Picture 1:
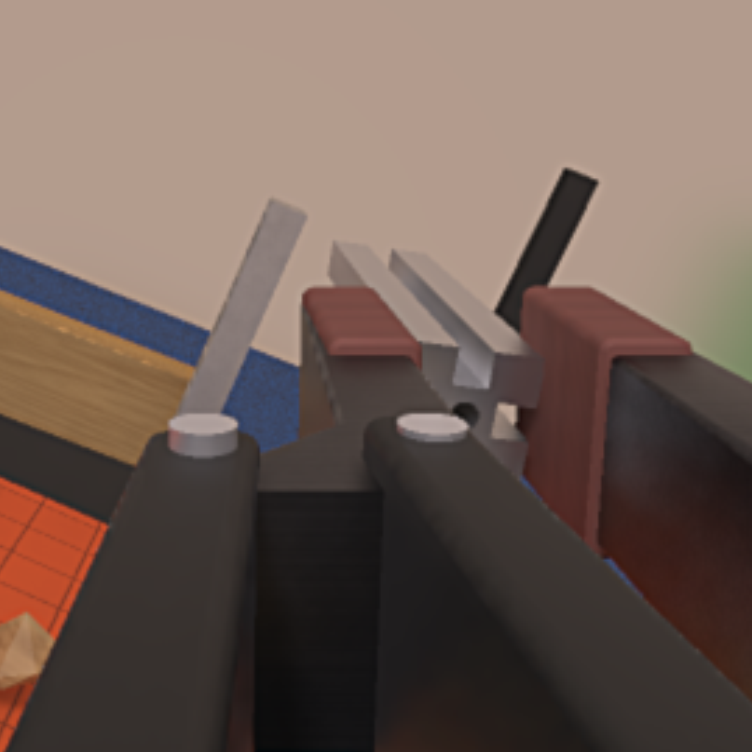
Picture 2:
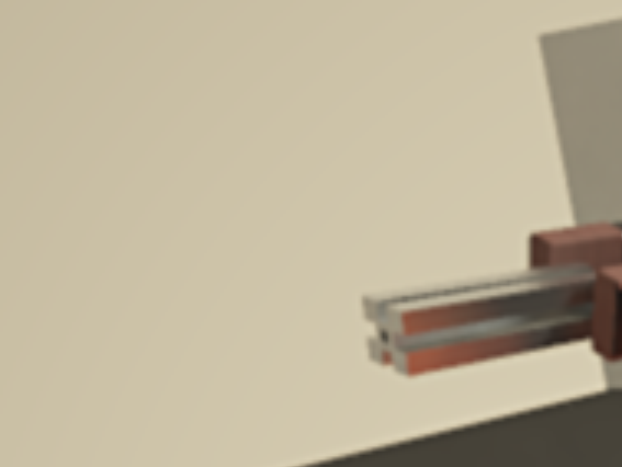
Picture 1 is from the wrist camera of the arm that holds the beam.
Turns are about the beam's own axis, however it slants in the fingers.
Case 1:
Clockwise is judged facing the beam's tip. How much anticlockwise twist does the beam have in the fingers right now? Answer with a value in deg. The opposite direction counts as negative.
+8
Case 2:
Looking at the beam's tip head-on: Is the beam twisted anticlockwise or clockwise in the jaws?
Anticlockwise
